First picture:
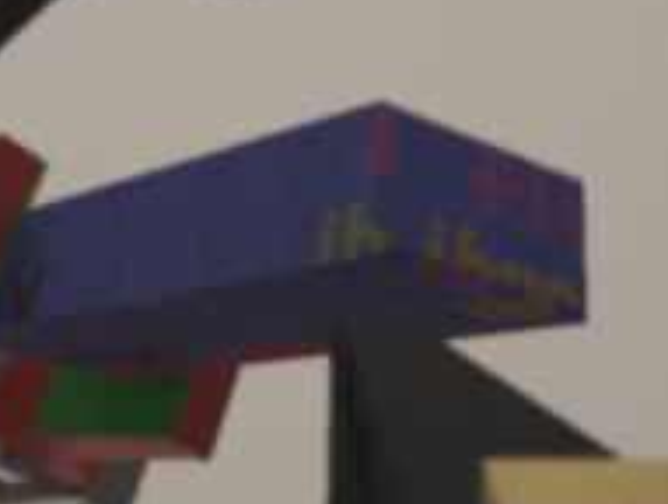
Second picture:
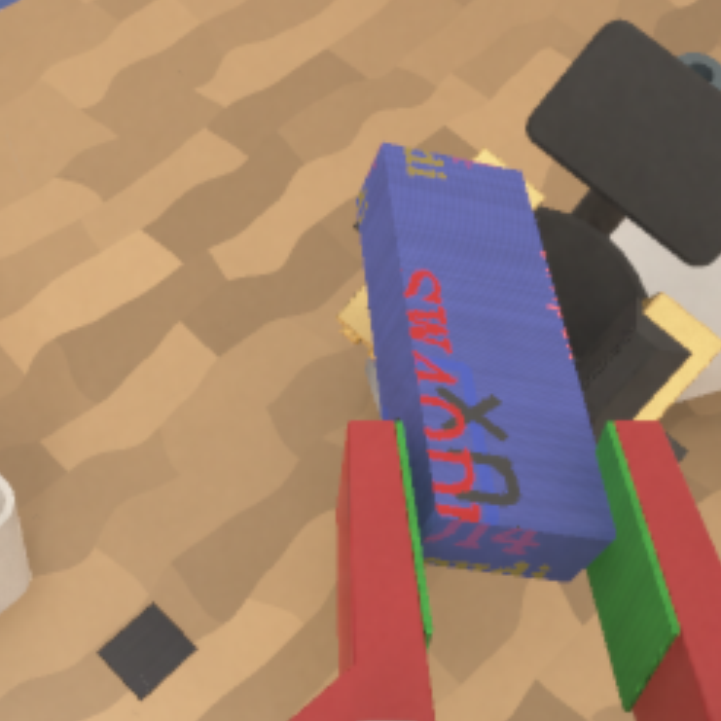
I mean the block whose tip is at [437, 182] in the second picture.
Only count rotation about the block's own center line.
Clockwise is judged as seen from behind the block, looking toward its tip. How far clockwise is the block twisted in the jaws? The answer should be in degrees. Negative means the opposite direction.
14
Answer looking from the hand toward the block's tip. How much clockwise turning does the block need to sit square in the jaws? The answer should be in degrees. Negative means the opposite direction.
-14
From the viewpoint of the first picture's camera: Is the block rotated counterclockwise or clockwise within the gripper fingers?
Counterclockwise
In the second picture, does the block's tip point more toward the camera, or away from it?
Away
